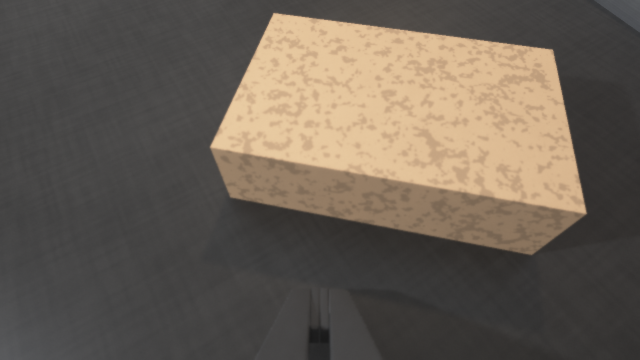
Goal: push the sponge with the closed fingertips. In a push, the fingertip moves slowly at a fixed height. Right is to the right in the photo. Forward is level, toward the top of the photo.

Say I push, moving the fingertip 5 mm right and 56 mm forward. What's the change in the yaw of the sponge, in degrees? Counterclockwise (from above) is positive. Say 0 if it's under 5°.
-23

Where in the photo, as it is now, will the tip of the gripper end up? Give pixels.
(335, 125)

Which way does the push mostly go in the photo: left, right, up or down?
up
